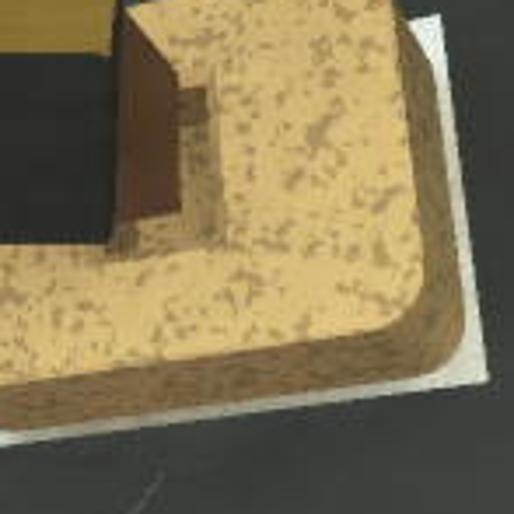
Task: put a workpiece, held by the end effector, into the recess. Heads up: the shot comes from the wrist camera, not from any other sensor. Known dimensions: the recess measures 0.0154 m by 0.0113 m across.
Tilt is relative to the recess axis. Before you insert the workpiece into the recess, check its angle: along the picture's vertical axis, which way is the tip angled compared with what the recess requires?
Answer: Down
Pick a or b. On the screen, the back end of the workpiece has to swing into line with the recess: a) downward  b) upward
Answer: a
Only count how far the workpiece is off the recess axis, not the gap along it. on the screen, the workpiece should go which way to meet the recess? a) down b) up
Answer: b
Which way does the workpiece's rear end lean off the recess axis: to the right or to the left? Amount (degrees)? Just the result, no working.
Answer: 3 degrees left
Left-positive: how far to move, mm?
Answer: 0.7 mm
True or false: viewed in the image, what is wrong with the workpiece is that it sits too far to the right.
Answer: True
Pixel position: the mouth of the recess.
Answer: [150, 164]
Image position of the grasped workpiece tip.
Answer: [131, 156]
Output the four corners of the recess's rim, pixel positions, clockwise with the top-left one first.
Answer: [91, 101], [200, 79], [212, 231], [98, 251]
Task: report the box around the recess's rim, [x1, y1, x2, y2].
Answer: [91, 79, 212, 251]
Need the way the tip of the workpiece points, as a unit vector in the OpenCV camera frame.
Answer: [0.42, 0.40, 0.81]
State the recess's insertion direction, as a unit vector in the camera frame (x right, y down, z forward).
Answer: [0.38, 0.31, 0.87]
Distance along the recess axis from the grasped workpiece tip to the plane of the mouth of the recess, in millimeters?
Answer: 6.8 mm
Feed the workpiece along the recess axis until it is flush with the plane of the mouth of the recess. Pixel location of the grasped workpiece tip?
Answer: [157, 178]
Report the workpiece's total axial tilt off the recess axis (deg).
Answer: 7
